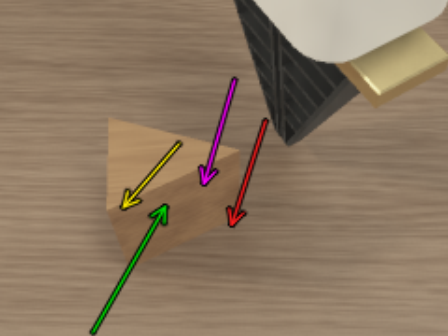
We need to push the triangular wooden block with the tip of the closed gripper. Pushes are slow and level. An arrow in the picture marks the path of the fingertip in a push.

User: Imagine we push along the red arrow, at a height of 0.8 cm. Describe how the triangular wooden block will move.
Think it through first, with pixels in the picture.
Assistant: The push goes from (265, 120) to (231, 224).
In the picture, it goes mostly down.
The center of mass is at (160, 192). Projected to the push's height, it's at (164, 211).
The push's line passes right of the center of mass.
Pushing down, right of the center of mass, turns it clockwise.
Answer: It slides, and turns clockwise by about 30° (seen from above).
